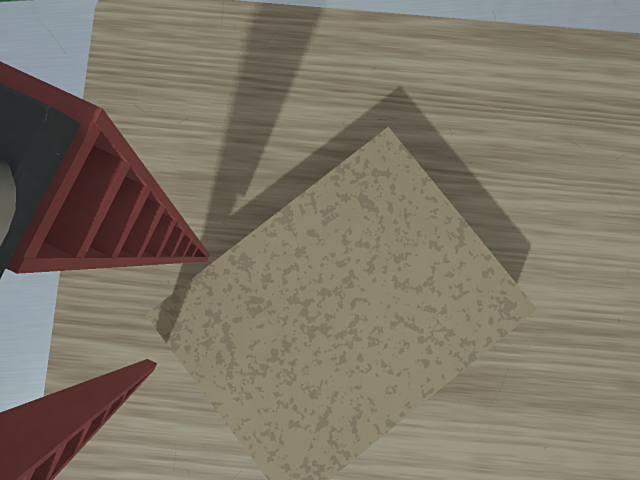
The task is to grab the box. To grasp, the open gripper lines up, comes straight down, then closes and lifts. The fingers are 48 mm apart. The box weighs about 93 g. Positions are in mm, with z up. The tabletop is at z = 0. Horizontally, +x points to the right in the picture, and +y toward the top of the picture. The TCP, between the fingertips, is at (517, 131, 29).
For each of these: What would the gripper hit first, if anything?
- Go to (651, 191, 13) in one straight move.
The box
